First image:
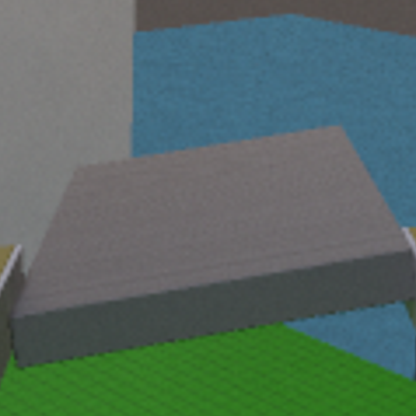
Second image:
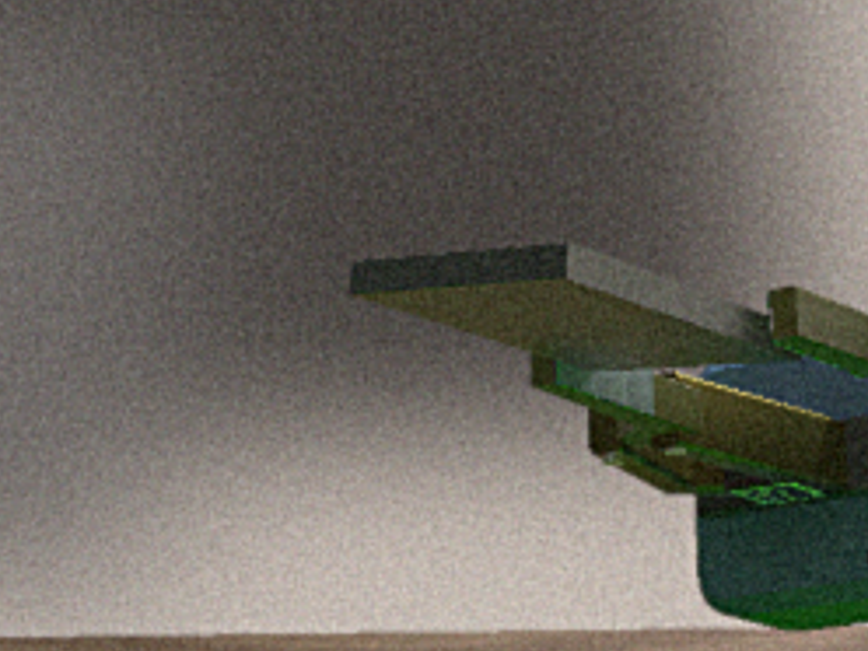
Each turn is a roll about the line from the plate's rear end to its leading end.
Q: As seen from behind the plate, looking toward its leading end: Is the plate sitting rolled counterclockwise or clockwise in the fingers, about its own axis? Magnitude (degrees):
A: 7° counterclockwise
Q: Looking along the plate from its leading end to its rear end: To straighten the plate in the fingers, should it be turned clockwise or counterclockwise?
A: counterclockwise
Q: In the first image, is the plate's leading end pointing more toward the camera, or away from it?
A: away
